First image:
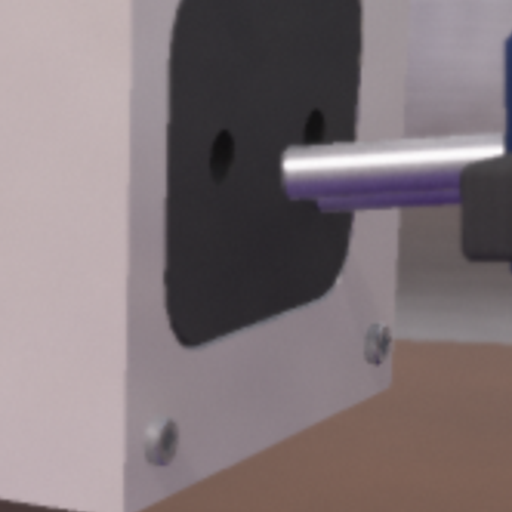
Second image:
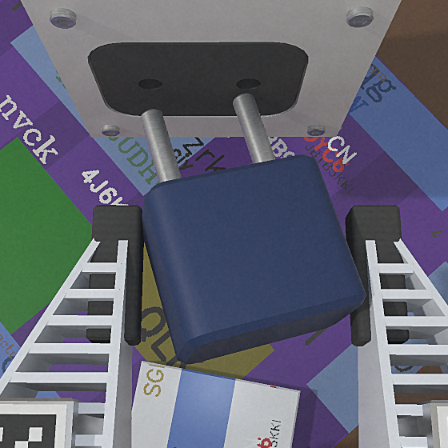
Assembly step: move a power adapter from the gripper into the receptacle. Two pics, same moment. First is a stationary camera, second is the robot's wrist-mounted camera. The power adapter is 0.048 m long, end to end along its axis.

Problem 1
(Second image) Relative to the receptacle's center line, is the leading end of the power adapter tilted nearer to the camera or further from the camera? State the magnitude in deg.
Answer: 7° further
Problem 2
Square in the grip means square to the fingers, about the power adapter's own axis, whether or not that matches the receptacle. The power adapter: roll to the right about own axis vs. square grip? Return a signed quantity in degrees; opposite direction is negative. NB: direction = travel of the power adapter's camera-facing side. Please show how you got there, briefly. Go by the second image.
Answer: Across its leading end, its midline runs from (140, 115) to (252, 96)
Square in the fingers, that would run from (140, 120) to (253, 90)
So it's rolled about 10° to the right
Answer: 10
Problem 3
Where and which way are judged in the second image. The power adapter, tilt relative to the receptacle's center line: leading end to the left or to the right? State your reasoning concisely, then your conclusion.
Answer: Leading end at (197, 105)
30 mm back along its center line: (241, 244)
If it were straight, that would be at (196, 255)
The difference has a component of 45.2 px to the right
At about 5.35 px/mm, that's 45.2 / 5.35 = 8.4 mm
Its tail end leans asin(8.4 / 30) = 16° that way, so its leading end points to the left
Answer: left
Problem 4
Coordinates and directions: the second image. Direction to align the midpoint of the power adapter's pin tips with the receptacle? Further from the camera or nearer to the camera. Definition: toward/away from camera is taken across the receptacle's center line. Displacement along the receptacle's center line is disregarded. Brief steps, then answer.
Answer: The second image: leading end at (197, 105), receptacle at (199, 84)
The first image: leading end at (299, 181), receptacle at (270, 146)
Let g be the gap along the axis, d the offset away from the second image's camera, and s the offset to the right in the second image
s ≈ -0.4 mm
In the second image it looks 4.1 mm out along the axis: 0.9 g + 0.43 d = 4.1
In the first image it looks 2.9 mm across the axis (down is positive): 0.99 d - 0.1 s = 2.9
Solving: g = 3.2 mm, d = 2.9 mm
Answer: nearer
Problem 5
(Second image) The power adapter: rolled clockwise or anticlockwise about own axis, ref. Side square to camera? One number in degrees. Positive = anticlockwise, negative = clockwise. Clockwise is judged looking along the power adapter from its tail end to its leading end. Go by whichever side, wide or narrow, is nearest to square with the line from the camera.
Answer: -17
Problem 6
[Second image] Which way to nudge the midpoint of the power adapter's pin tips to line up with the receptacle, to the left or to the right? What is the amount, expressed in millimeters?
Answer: 0.4 mm right
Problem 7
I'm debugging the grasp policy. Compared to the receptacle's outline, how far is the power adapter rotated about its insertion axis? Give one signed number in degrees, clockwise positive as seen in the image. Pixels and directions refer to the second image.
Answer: 11°
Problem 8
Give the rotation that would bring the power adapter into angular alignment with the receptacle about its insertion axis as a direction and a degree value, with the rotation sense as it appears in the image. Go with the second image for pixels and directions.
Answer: anticlockwise 11 deg
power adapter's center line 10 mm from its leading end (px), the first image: (414, 174)
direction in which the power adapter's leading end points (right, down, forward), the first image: [-0.97, 0.02, 0.24]
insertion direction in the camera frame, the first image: [-0.87, -0.15, 0.47]
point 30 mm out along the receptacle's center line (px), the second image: (198, 235)
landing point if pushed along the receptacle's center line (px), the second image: (197, 90)
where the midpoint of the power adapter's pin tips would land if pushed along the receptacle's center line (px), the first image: (266, 179)
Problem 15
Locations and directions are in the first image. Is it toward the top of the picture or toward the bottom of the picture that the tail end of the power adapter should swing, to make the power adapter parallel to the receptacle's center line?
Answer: down
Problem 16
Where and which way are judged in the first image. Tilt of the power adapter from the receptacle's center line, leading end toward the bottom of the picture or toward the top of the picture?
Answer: down
